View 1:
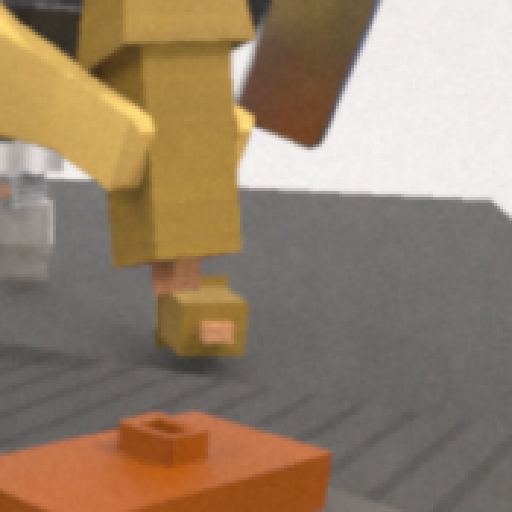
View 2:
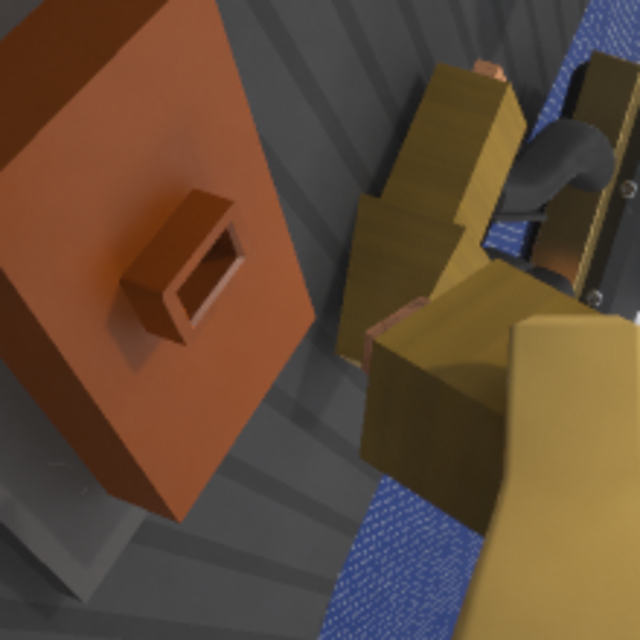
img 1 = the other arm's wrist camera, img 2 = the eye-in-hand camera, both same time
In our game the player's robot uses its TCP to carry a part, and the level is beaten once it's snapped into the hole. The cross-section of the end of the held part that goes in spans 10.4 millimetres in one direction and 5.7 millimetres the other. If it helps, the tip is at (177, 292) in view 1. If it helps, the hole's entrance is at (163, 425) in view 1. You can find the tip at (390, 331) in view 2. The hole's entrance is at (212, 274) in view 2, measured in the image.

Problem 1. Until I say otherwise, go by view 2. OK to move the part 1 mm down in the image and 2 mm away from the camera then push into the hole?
No. Tilt the part's back end 10° up in the image and 7° away from the camera, pivoting on its tip. Turn it 22° counterclockwise, as seen from its back end. Then make that move, and push it straight in.
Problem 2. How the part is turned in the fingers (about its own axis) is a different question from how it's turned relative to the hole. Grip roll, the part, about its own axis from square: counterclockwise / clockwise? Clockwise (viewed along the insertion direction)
Clockwise
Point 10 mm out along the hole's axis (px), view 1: (166, 376)
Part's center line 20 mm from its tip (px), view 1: (169, 181)
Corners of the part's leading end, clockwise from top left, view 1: (154, 295), (174, 292), (200, 290), (179, 292)
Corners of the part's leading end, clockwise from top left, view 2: (365, 331), (419, 296), (414, 331), (361, 367)
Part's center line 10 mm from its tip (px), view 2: (457, 370)
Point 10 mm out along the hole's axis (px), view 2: (281, 298)
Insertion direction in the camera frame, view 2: [-0.93, -0.30, 0.20]
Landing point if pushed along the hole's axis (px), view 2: (206, 267)
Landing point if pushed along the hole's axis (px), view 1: (169, 422)
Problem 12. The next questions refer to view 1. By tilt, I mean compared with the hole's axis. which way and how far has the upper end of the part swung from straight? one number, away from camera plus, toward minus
+9°
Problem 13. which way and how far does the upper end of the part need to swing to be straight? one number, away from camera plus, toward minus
-9°
